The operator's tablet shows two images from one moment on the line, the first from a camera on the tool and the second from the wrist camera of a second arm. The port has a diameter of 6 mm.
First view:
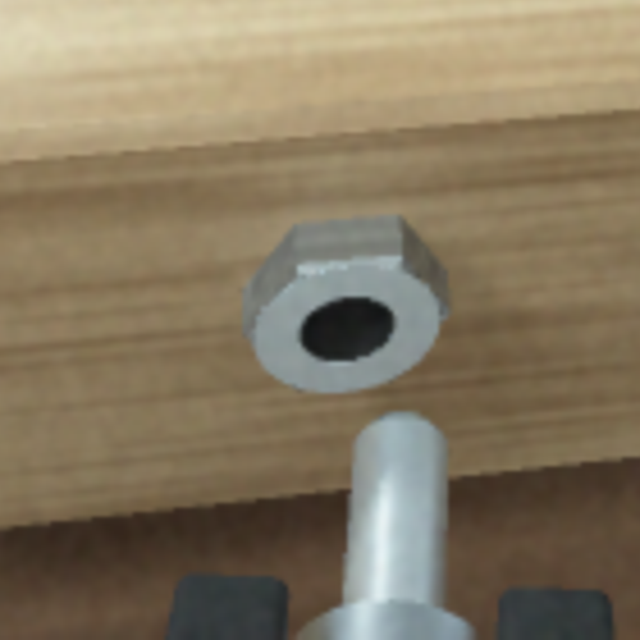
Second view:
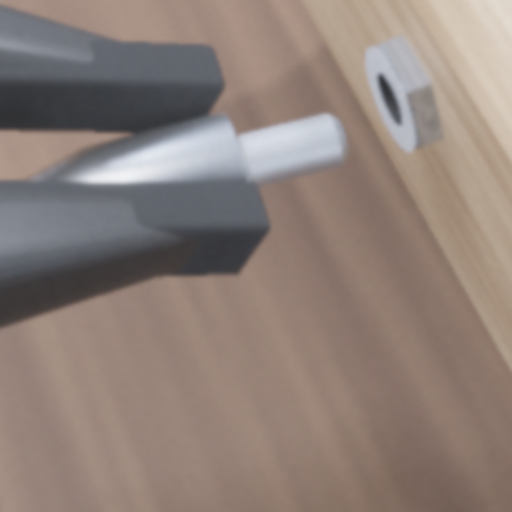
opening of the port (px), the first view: (347, 329)
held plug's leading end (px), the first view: (402, 433)
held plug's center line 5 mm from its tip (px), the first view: (397, 532)
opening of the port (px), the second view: (390, 99)
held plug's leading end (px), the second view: (342, 137)
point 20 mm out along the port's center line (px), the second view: (211, 168)
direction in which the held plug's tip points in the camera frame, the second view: [0.97, -0.23, 0.12]
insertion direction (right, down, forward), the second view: [0.92, -0.33, 0.20]
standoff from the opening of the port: 6.8 mm
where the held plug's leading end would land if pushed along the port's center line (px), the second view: (402, 114)
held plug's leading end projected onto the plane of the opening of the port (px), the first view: (394, 311)
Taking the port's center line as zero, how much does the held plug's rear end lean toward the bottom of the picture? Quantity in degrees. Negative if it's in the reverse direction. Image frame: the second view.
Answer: -6.9
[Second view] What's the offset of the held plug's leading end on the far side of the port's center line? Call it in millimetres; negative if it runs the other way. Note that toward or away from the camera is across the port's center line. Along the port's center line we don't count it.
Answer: -2.5
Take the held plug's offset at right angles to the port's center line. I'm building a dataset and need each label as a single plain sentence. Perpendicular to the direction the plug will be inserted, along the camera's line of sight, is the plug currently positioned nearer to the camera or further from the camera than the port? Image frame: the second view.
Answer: It is positioned nearer to the camera.
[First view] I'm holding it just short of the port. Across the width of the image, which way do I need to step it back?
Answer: To the left.
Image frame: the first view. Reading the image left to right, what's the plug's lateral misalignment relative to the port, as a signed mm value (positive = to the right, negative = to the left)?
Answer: +2.9 mm
